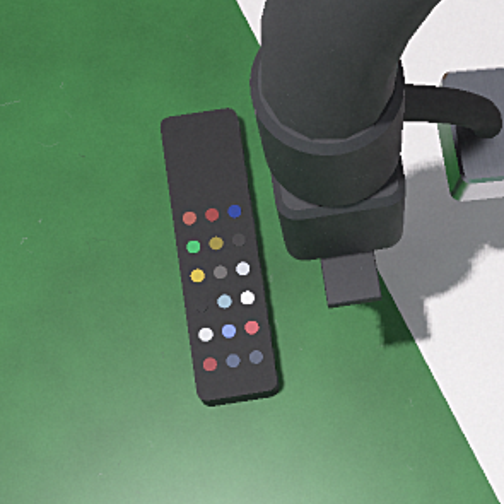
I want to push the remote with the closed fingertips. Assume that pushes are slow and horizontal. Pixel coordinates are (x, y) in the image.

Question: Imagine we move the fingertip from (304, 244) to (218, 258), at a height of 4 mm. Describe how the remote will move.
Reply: It slides along with almost no turn.
